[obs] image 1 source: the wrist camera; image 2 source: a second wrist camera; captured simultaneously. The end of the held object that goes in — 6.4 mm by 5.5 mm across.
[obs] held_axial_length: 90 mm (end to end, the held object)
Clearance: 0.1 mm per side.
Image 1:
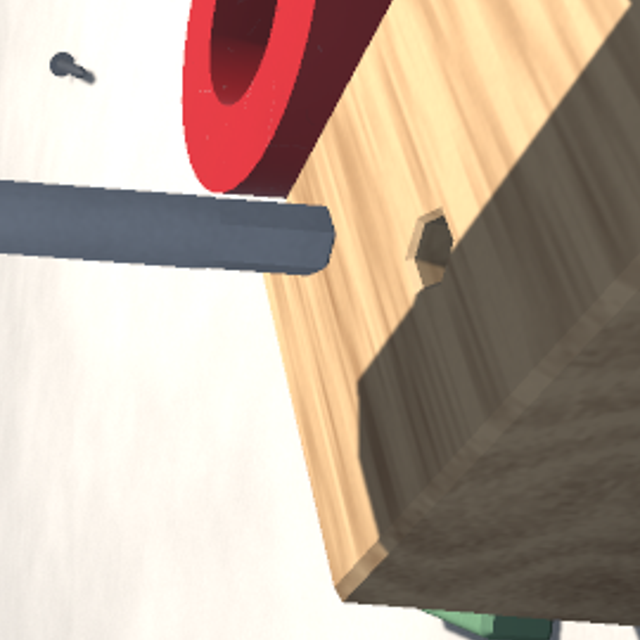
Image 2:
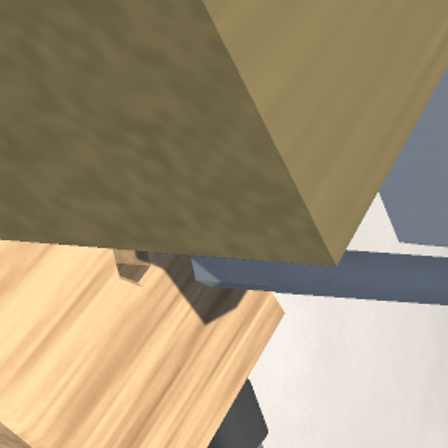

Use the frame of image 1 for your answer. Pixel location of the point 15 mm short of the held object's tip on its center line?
[149, 228]
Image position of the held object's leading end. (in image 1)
[321, 241]
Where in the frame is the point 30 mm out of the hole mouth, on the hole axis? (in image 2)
[358, 275]
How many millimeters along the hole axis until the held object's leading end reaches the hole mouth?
9.3 mm
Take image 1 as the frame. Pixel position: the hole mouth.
[428, 250]
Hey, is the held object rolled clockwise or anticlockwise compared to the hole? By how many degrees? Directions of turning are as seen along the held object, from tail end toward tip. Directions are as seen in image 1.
0.0°
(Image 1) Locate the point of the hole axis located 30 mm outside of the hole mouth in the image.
[84, 223]
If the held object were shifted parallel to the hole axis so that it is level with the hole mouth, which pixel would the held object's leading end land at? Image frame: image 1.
[428, 250]
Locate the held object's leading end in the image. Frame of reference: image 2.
[204, 263]
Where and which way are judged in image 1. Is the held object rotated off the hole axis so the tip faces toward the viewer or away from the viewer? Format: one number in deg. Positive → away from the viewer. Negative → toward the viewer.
0.3
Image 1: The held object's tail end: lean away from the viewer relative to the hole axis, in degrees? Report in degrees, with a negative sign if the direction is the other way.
-0.3
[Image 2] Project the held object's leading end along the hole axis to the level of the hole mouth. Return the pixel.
[135, 258]
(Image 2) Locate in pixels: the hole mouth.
[136, 258]
